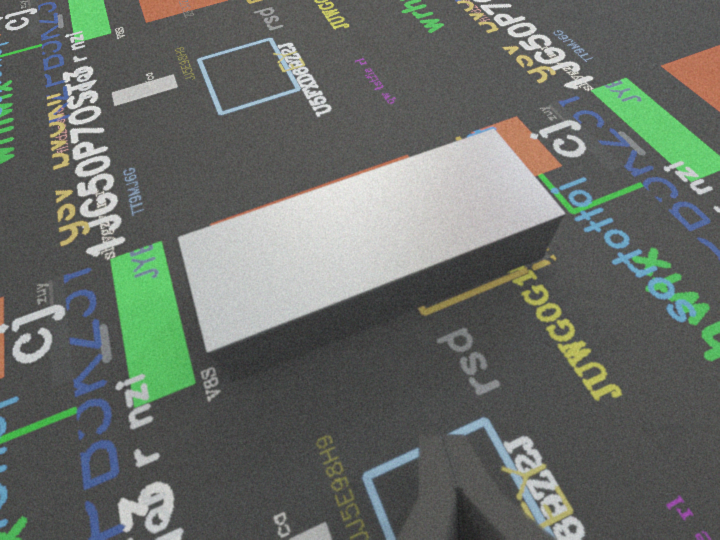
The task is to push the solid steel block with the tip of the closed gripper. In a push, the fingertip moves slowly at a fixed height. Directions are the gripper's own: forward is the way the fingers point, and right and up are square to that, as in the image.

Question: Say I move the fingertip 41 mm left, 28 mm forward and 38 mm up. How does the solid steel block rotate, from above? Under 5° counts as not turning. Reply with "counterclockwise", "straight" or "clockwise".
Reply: clockwise

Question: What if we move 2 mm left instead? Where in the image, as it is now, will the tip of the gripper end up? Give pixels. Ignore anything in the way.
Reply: (431, 469)
